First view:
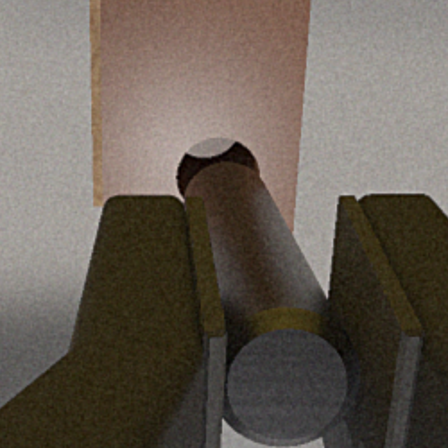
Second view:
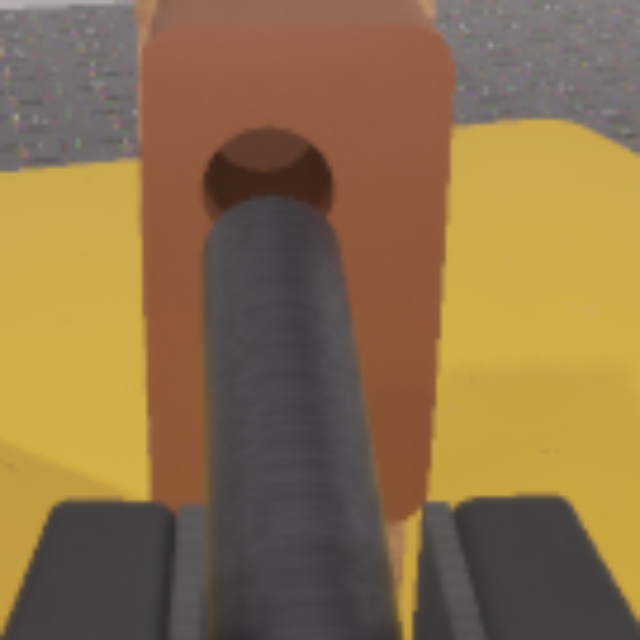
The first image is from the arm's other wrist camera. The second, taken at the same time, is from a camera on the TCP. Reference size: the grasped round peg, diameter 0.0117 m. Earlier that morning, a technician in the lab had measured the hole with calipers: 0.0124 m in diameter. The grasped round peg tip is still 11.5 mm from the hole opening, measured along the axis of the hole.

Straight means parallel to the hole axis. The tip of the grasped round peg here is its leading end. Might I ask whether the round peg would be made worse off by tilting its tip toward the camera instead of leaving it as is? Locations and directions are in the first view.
No
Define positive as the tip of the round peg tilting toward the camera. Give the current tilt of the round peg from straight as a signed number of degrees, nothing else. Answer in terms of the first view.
-10.6
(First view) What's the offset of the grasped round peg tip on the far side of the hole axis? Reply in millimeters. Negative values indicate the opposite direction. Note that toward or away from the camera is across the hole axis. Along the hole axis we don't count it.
-0.9
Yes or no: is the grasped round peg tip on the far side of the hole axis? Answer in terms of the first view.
No
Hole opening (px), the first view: (217, 176)
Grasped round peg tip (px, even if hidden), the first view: (225, 202)
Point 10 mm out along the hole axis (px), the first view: (224, 204)
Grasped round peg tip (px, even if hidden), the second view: (270, 248)
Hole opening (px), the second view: (268, 191)
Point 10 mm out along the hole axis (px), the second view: (270, 231)
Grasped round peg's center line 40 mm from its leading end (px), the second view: (301, 607)
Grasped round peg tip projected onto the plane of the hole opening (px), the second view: (267, 201)
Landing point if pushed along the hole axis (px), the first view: (218, 170)
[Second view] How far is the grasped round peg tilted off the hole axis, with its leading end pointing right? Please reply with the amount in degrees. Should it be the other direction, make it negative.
-0.7
